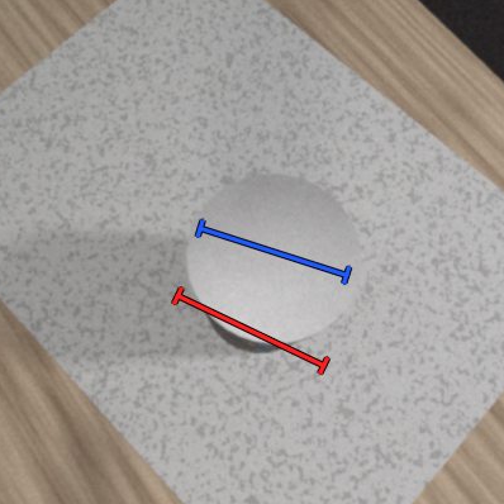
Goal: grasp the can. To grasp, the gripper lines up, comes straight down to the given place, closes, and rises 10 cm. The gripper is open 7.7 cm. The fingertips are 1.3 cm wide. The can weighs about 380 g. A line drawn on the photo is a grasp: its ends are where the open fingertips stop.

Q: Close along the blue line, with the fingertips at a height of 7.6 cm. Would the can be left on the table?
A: No.
